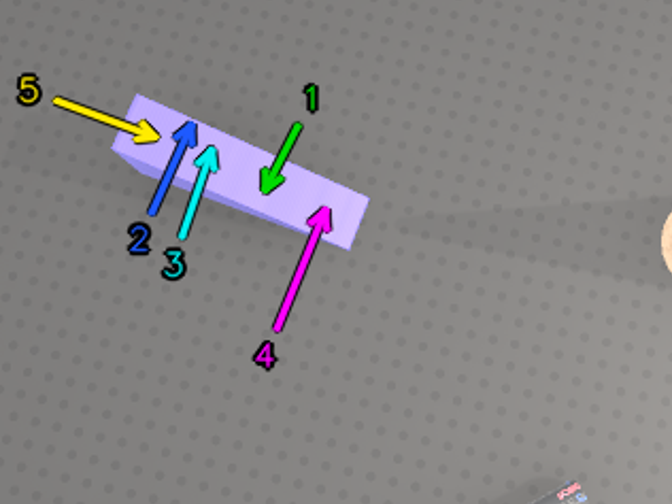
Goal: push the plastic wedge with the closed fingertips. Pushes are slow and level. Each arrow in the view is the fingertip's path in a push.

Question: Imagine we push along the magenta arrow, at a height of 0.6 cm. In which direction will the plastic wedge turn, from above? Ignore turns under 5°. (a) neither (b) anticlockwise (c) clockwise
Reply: b
